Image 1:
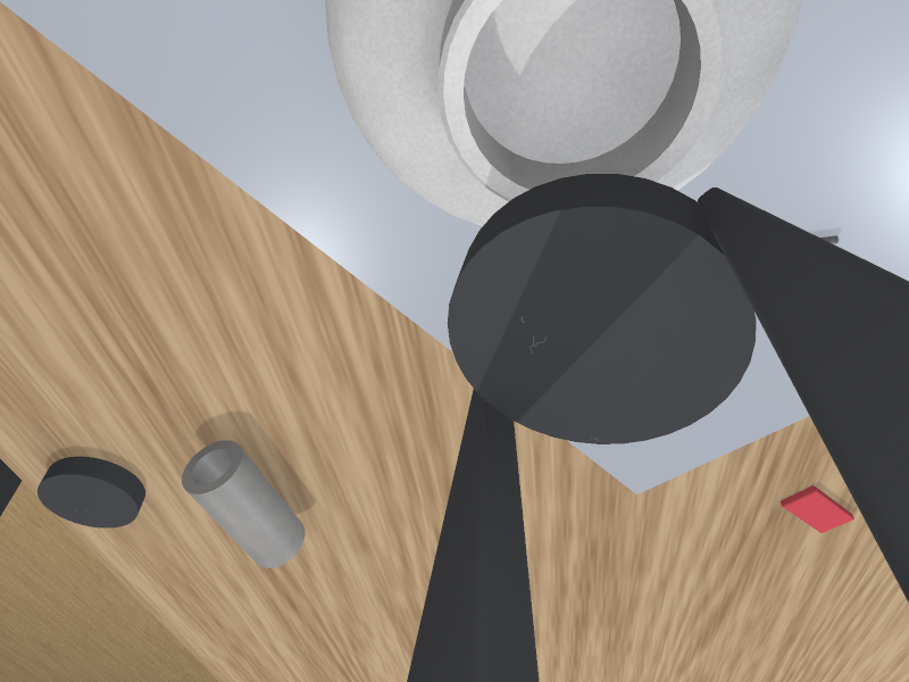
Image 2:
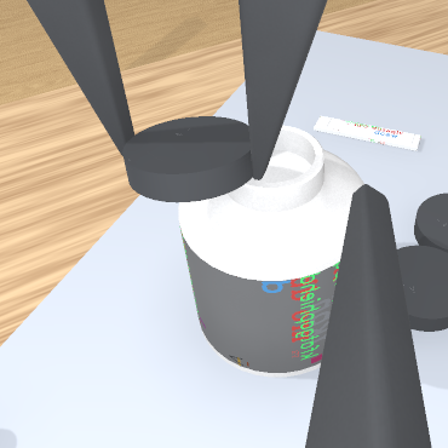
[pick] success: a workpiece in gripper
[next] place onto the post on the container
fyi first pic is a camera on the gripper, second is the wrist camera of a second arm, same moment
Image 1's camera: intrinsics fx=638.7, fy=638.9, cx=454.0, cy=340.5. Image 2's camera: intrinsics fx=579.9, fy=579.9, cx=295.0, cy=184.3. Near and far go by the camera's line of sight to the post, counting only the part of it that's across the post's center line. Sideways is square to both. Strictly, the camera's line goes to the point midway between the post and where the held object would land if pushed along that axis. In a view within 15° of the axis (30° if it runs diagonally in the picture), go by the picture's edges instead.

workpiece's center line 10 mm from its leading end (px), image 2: (190, 145)

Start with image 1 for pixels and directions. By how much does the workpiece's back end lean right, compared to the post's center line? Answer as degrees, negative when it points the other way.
-10.1

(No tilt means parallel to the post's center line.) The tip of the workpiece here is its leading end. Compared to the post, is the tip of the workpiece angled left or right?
Right.
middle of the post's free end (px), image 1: (580, 91)
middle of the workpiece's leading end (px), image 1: (596, 302)
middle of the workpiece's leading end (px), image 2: (194, 169)
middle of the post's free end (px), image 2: (272, 154)
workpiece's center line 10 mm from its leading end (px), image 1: (593, 336)
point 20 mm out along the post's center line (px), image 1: (601, 150)
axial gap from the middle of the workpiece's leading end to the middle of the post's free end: 8.6 mm
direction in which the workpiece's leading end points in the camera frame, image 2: [0.05, 0.87, 0.49]
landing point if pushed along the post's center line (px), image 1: (588, 274)

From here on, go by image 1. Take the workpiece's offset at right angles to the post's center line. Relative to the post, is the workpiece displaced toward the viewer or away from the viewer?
Away from the viewer

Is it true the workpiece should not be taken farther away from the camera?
Yes
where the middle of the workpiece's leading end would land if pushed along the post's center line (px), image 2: (197, 185)
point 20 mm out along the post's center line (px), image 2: (270, 115)

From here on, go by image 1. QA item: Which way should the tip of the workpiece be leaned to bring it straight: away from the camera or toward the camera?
The tip should be leaned 6.9° toward the camera.

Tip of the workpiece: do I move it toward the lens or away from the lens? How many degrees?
Toward the lens, 6.9°

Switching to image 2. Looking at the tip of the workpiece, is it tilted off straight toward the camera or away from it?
Toward

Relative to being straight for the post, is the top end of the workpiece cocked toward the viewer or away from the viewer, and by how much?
Away from the viewer, 12.2°
